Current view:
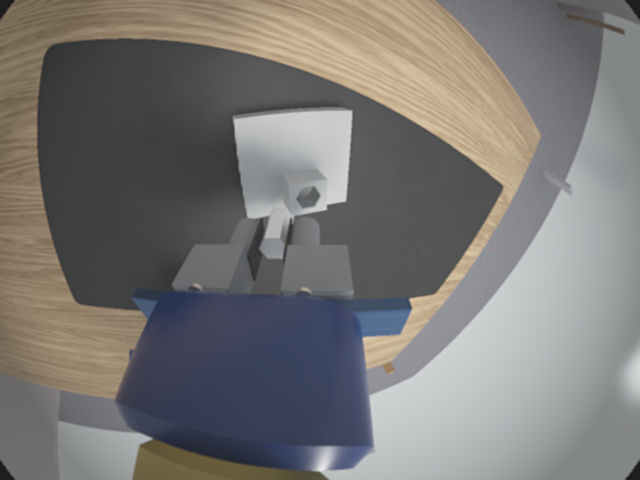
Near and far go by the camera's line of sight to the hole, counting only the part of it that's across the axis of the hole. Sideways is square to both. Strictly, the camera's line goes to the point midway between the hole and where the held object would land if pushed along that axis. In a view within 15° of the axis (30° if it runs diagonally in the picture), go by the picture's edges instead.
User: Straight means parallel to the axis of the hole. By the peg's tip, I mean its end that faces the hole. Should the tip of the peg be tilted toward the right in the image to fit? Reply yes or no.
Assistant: no

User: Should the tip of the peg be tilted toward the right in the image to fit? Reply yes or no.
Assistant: no

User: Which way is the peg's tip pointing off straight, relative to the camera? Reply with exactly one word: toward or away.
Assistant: away

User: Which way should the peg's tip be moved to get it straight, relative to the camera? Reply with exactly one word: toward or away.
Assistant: toward

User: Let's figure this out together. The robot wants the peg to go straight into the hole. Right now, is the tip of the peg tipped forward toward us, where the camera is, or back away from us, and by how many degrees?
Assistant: Back away from us, 10 degrees.

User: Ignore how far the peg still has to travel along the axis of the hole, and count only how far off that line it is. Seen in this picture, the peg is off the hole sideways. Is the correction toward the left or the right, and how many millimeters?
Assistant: Toward the right, 19.1 mm
